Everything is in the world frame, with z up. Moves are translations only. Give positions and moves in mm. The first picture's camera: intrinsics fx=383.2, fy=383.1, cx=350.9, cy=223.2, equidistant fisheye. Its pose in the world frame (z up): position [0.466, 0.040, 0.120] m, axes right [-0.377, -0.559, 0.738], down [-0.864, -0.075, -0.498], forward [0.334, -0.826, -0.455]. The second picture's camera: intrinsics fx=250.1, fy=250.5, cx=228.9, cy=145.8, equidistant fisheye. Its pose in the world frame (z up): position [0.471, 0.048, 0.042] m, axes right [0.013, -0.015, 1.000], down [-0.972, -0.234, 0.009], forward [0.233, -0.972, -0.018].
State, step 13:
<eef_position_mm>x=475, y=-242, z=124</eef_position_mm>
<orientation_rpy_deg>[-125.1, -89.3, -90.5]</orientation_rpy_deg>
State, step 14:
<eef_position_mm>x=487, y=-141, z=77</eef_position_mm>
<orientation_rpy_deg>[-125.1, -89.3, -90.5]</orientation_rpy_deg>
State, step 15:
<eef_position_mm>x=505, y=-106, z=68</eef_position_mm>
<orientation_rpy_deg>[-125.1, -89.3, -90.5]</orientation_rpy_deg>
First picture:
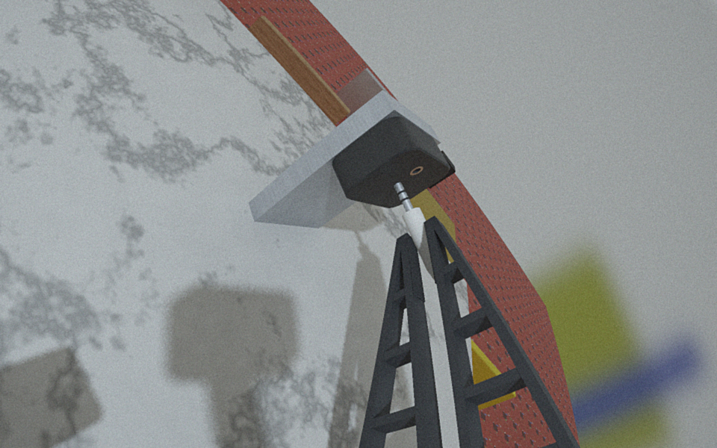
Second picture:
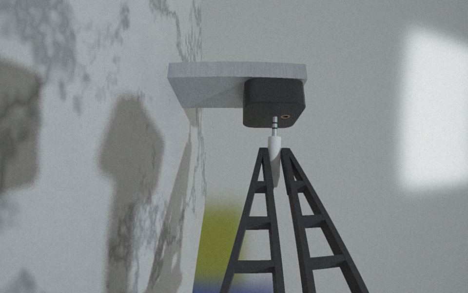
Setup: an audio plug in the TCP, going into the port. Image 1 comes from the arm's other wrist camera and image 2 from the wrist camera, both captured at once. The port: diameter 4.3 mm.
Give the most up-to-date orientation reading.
[-125.1, -89.3, -90.5]

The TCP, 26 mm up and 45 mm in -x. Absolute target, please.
x=460, y=-106, z=94

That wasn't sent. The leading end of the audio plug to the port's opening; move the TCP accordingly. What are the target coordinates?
x=508, y=-113, z=77

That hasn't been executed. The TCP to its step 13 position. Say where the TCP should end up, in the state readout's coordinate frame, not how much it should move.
x=475, y=-242, z=124
